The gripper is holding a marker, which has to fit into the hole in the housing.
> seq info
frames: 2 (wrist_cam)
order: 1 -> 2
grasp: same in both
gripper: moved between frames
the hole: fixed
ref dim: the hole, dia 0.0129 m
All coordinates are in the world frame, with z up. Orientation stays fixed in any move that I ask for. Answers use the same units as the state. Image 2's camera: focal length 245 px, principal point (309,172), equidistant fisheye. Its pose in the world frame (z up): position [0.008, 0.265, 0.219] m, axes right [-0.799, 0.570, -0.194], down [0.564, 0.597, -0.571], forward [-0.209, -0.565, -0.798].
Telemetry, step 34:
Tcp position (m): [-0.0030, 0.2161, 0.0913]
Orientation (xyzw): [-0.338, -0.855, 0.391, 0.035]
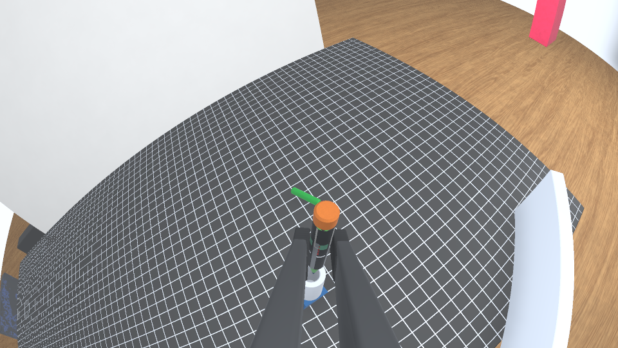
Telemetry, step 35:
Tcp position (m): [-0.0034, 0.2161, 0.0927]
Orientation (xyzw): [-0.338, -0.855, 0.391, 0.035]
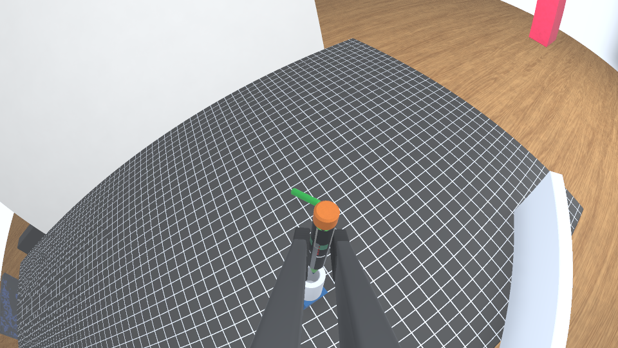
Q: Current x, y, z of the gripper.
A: [-0.0034, 0.2161, 0.0927]
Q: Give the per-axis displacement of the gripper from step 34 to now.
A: [-0.0004, 0.0000, 0.0014]
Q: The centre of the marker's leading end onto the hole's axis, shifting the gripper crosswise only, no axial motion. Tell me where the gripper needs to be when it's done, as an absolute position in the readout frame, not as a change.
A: [-0.0023, 0.2150, 0.0930]
